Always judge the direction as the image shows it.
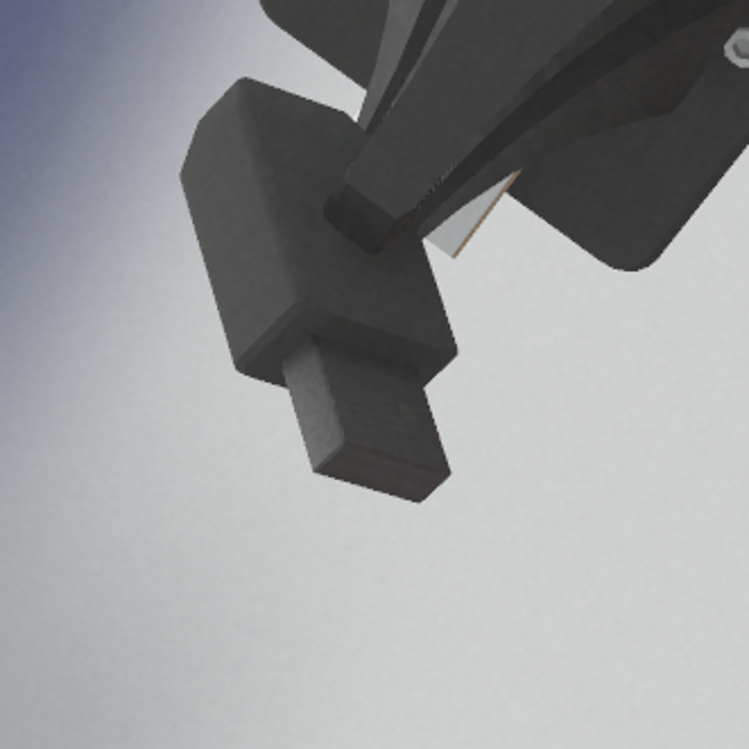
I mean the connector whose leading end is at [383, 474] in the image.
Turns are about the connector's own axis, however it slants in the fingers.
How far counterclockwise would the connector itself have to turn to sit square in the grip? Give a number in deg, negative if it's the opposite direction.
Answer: 10
